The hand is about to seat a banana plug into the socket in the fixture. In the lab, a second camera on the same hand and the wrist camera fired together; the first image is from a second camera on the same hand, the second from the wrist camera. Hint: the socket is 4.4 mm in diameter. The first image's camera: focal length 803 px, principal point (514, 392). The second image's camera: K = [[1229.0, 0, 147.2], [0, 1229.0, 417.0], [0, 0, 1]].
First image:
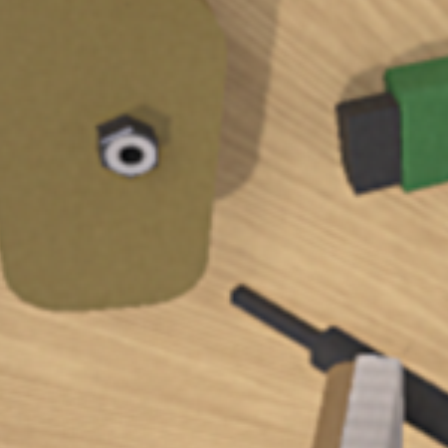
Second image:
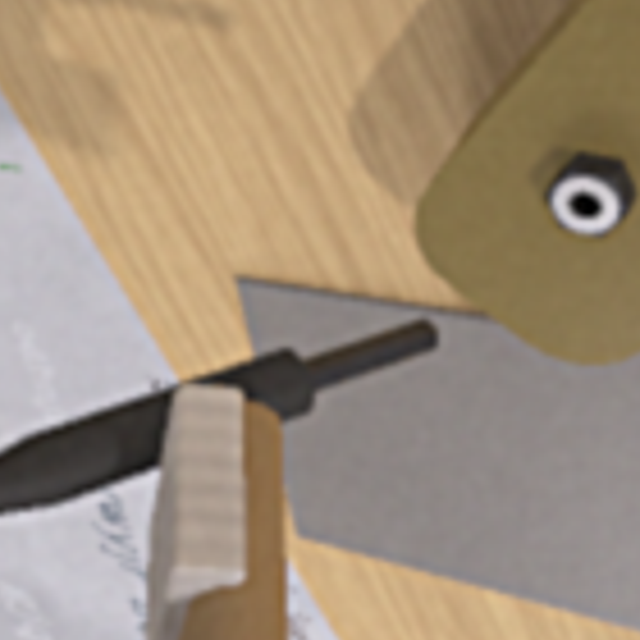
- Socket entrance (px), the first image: (131, 155)
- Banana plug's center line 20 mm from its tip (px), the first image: (334, 352)

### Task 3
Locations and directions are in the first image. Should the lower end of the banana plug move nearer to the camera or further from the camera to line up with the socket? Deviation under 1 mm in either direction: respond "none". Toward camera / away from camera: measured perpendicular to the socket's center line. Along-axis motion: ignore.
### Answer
Nearer
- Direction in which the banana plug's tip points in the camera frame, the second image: [0.88, -0.31, 0.36]

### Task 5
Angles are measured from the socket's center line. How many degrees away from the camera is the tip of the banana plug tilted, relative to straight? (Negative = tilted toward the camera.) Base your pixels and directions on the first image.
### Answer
-2°

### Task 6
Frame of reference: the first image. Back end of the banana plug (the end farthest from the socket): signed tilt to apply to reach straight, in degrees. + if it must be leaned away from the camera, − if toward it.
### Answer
-2°
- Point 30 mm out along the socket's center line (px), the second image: (504, 357)
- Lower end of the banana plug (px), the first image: (235, 292)
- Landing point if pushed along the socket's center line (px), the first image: (182, 158)

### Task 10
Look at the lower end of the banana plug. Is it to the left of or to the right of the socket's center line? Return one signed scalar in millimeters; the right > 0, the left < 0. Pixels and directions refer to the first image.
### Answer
8.1

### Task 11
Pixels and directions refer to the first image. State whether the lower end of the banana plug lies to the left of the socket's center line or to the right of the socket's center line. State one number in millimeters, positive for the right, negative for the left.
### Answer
8.1
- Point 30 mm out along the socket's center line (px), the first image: (172, 274)
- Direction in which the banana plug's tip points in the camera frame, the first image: [-0.85, -0.49, 0.20]

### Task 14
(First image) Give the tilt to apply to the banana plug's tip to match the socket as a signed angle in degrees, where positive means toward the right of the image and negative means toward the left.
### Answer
+32°

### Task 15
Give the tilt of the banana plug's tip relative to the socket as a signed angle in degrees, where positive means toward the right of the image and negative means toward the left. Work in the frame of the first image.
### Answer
-32°
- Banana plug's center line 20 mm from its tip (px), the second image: (278, 387)
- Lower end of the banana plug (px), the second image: (431, 333)
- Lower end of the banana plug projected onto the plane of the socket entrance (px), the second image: (533, 160)
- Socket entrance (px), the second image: (585, 205)

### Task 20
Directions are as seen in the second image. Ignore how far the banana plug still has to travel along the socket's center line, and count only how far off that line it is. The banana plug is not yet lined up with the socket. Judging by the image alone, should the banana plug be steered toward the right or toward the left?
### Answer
Toward the right

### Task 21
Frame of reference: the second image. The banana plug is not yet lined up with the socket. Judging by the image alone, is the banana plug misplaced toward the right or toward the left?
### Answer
Toward the left
